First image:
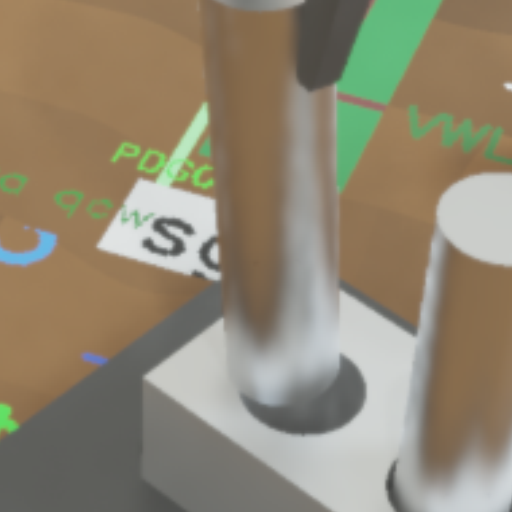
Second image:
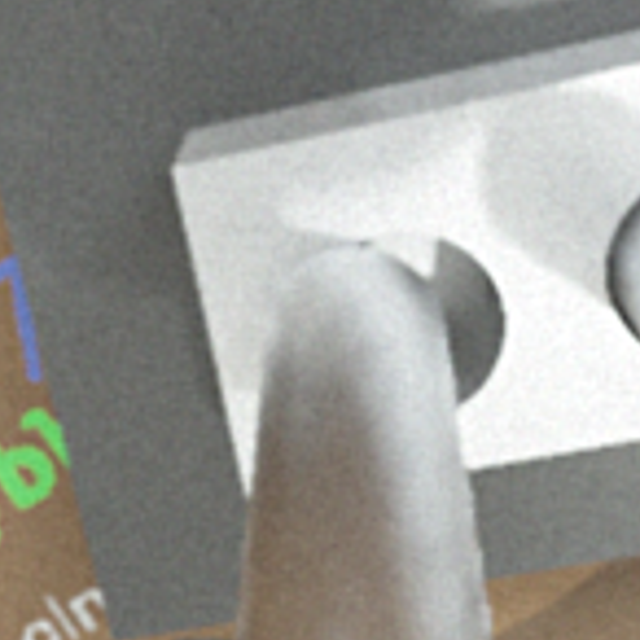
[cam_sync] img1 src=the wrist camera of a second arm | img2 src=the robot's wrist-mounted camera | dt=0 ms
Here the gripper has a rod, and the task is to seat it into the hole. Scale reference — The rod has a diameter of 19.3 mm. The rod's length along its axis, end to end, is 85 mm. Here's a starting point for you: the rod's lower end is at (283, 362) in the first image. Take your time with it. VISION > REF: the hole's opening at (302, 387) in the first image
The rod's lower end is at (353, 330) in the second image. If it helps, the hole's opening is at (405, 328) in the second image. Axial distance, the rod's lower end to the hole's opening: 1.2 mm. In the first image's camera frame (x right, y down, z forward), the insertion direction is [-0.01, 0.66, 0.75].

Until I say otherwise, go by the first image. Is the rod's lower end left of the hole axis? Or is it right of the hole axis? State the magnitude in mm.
4 mm left
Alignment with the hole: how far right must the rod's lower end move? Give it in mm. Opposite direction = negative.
4
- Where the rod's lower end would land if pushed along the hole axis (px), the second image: (353, 327)
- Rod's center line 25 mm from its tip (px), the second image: (356, 423)
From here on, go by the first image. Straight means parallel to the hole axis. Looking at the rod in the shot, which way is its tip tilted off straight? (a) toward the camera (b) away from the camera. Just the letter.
b
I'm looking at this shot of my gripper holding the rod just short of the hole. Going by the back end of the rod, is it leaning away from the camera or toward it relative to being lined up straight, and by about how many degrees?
Toward the camera, 4°
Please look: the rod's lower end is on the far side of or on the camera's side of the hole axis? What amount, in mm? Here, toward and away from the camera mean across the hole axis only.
4 mm to the far side
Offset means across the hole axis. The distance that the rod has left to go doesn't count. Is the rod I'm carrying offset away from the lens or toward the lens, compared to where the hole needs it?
It's offset away from the lens.
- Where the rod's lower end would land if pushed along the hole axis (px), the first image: (282, 367)
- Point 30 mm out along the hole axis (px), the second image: (421, 410)
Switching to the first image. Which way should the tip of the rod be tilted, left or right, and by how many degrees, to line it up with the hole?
Left, 5 degrees
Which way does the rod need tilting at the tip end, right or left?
Left
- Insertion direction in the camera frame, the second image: [0.14, -0.26, 0.96]
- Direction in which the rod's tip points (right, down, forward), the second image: [0.14, -0.36, 0.92]
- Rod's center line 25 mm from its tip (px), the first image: (278, 262)
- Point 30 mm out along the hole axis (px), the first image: (315, 259)
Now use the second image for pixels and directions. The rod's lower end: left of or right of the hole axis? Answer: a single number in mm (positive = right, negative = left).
-6
